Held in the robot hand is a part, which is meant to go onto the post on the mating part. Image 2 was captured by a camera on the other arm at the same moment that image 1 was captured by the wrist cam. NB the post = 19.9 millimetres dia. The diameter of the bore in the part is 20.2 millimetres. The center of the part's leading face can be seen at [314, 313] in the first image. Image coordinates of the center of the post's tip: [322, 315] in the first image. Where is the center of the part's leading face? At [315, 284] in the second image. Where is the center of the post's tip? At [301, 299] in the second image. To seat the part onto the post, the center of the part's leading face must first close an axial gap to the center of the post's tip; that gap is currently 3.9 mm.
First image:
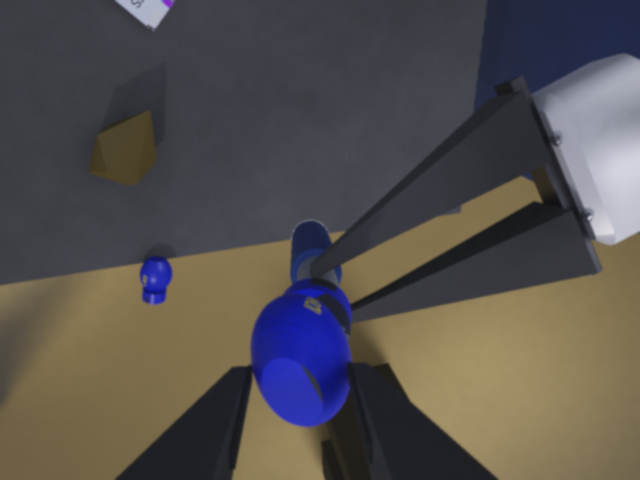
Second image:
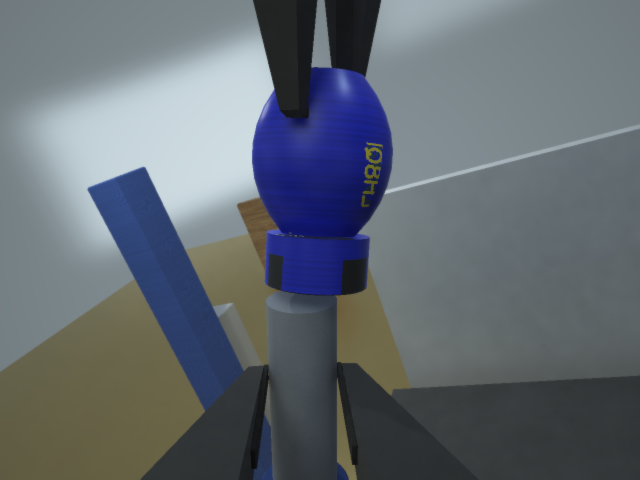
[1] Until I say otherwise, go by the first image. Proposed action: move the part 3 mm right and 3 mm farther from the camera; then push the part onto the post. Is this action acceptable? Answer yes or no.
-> No. Swing the part's tail end 8 degrees right, pivoting on its leading end. Then make that move, and slide it straight on.
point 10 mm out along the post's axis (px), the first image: [324, 325]
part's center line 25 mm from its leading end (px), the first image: [306, 340]
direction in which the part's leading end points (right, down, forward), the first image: [0.09, -0.20, 0.98]
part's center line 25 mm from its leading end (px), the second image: [320, 195]
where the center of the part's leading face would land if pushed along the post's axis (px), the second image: [315, 297]
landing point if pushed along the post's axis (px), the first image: [314, 309]
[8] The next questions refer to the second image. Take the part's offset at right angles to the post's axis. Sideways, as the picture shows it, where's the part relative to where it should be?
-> Too far right
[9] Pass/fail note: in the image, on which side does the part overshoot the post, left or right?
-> Right
